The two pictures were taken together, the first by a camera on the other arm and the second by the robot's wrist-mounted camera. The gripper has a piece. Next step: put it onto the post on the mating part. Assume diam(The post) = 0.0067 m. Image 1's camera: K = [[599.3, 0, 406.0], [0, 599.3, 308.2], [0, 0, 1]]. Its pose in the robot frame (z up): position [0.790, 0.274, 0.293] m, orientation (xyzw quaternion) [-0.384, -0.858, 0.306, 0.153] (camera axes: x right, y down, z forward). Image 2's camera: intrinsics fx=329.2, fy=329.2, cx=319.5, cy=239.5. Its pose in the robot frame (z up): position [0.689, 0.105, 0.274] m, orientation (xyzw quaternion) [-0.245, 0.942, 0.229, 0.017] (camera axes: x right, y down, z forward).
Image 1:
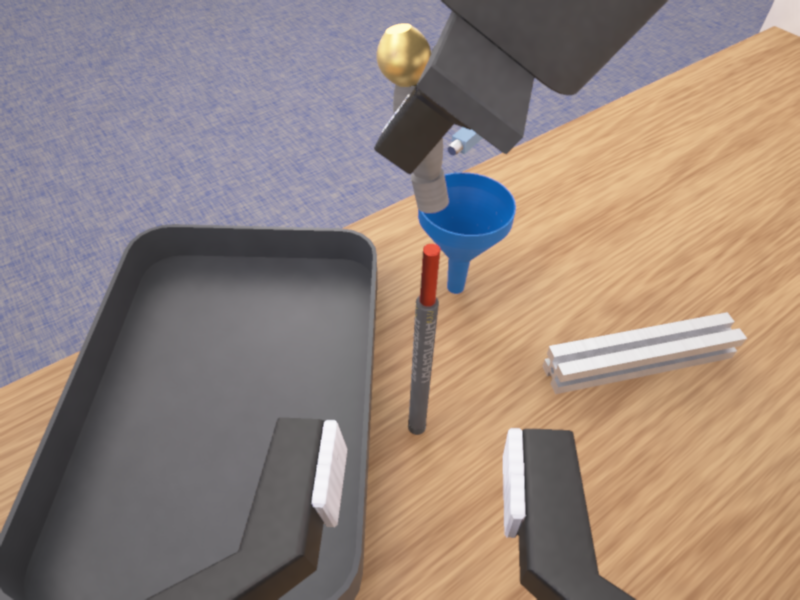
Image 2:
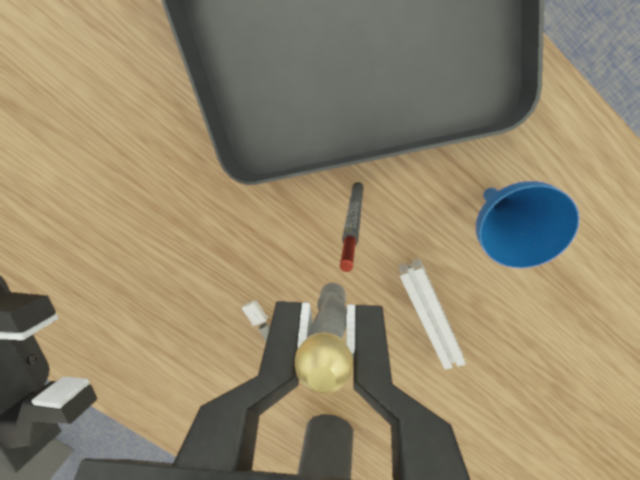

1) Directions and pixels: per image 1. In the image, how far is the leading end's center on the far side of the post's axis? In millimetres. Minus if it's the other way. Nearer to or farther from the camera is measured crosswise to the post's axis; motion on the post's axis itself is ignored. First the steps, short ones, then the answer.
Image 1: leading end at (432, 204), post at (431, 248)
Image 2: leading end at (332, 294), post at (346, 266)
Let g be the gap along the axis, d the offset away from image 1's camera, and s the offset to the right in image 1
s ≈ -0.9 mm
In image 1 it looks 15.0 mm out along the axis: 0.72 g + 0.7 d = 15.0
In image 2 it looks -3.8 mm across the axis (right is positive): 0.97 d + 0.25 s = -3.8
Solving: g = 24.4 mm, d = -3.7 mm
=> -3.7
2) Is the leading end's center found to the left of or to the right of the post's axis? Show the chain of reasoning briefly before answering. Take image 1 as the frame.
Leading end at (432, 204), post at (431, 248)
Gap along the axis ≈ 24.5 mm
Pushed straight on, it lands at (428, 255)
Its miss has a component of 2.4 px to the left
Scale that way ≈ 2.69 px/mm
Offset = 2.4 / 2.69 = 0.9 mm
=> Left
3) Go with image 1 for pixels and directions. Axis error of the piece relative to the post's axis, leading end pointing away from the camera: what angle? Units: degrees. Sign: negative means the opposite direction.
-6
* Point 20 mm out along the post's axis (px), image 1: (435, 207)
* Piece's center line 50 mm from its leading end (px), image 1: (404, 57)
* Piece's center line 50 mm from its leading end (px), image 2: (323, 361)
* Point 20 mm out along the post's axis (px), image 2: (342, 290)
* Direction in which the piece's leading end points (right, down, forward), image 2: [0.09, -0.20, 0.98]
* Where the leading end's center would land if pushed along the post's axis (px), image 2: (338, 265)
